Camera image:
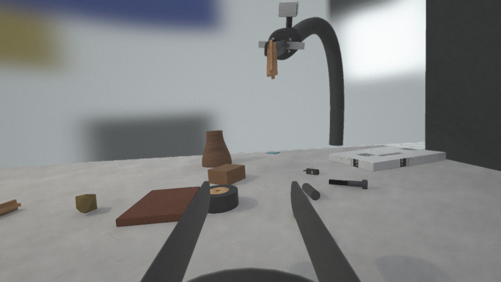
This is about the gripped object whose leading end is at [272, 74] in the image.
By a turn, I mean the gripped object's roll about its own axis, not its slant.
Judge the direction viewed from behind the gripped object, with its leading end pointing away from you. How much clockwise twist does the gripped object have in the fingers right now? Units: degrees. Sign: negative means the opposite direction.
11
